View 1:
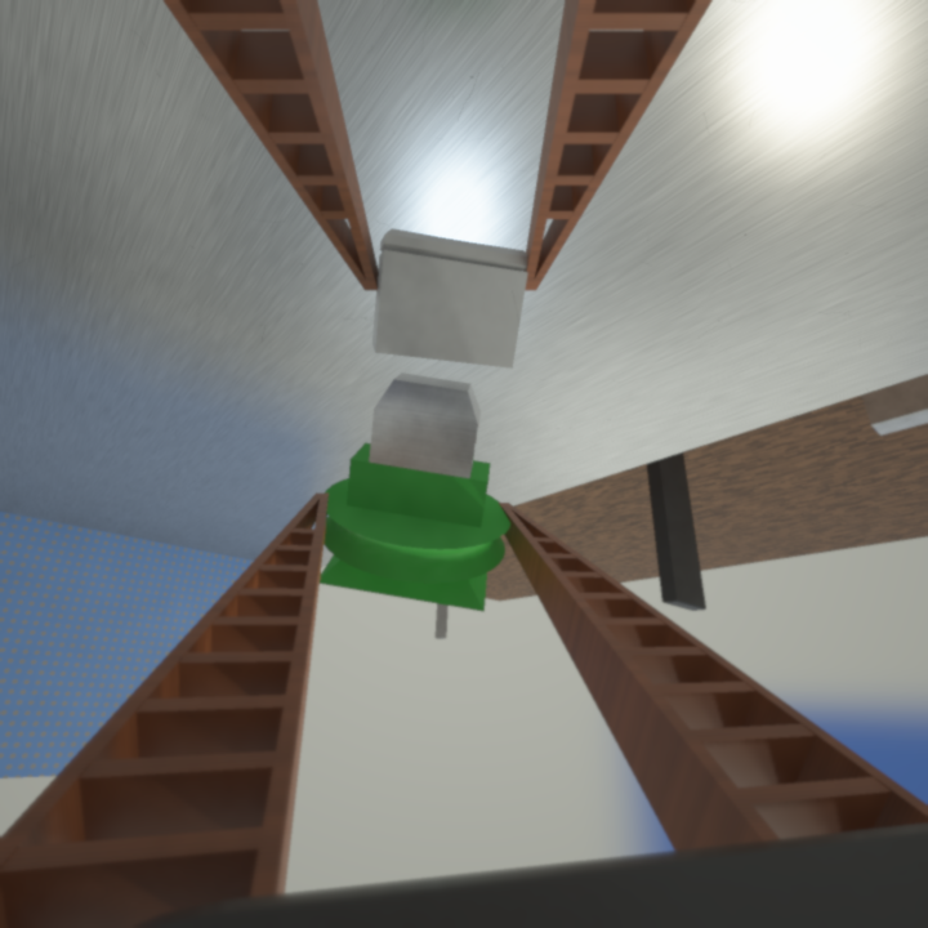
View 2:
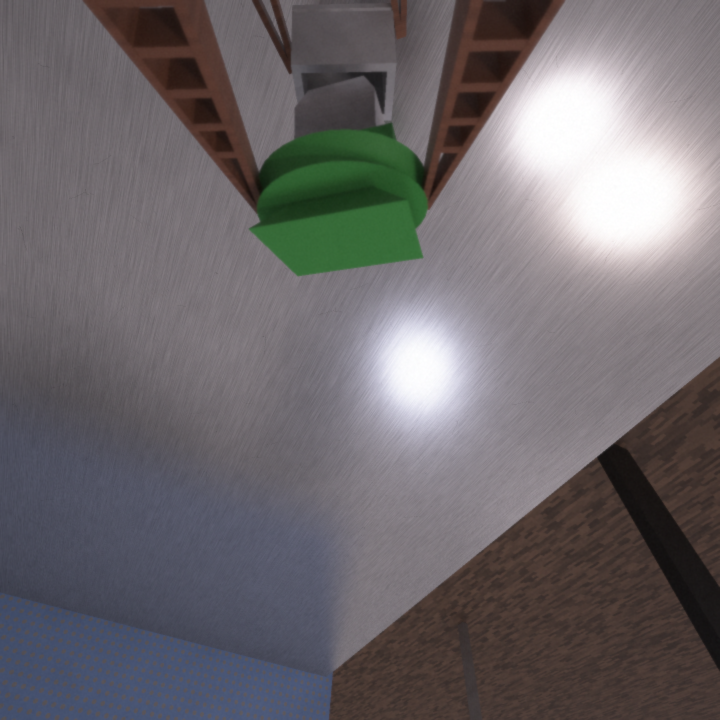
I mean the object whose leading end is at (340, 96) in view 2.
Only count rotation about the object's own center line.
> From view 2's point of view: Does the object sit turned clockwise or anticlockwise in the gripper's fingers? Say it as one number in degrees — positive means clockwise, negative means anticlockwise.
-15.5
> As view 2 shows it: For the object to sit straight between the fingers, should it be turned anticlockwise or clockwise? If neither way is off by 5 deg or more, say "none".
Clockwise
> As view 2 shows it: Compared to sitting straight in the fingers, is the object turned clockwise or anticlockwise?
Anticlockwise
